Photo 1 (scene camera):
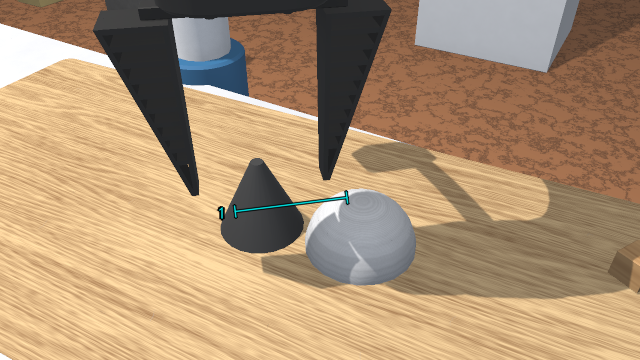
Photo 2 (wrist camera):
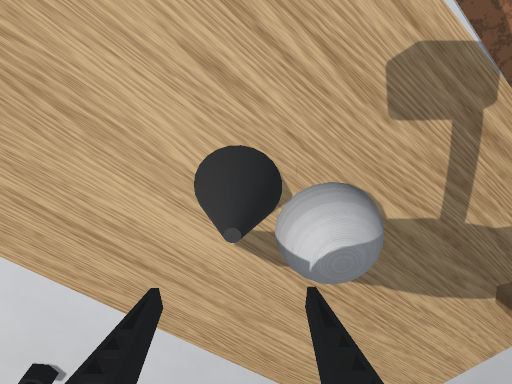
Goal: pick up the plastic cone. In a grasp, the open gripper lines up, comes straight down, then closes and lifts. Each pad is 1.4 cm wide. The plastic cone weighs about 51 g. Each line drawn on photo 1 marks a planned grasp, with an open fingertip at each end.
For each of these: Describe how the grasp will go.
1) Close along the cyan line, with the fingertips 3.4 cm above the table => A finger hits the dome on the way in.
